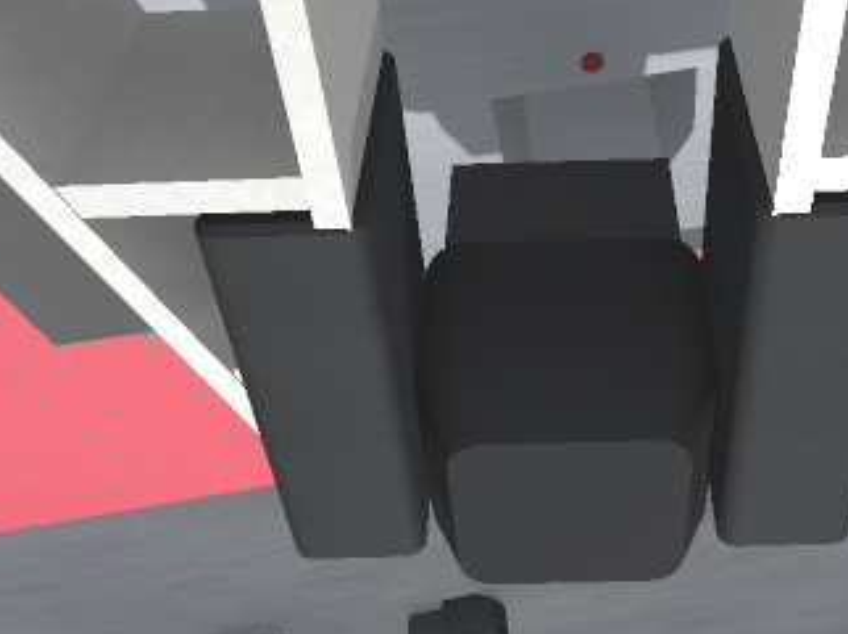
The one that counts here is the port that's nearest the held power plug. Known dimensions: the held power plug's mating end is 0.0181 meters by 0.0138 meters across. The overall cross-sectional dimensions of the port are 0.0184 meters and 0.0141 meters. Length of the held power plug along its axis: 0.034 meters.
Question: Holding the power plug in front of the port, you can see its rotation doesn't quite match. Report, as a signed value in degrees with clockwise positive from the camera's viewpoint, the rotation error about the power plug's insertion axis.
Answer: +4.8 degrees
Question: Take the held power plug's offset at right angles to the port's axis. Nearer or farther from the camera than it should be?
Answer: nearer
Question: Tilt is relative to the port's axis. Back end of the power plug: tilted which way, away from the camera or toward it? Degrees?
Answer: Toward the camera, 21.4°
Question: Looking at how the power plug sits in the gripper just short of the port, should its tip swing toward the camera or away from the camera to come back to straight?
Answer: Its tip should swing 21.4° toward the camera.
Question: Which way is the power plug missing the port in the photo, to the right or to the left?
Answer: It's missing it to the left.
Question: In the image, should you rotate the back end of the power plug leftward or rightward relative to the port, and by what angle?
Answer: Rightward, 3.2°
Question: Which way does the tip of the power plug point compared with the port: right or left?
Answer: Right
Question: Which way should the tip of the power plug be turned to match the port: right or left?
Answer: Left
